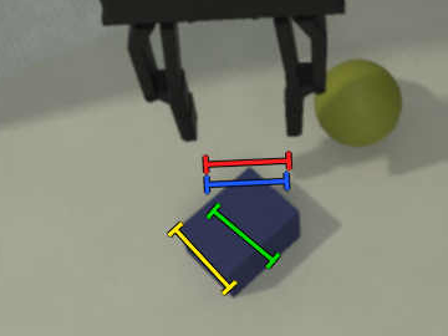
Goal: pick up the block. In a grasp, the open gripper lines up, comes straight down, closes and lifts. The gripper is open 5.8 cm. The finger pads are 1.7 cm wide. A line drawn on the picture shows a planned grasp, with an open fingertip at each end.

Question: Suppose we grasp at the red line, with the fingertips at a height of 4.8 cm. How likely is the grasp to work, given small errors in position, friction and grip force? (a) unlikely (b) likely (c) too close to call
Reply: a
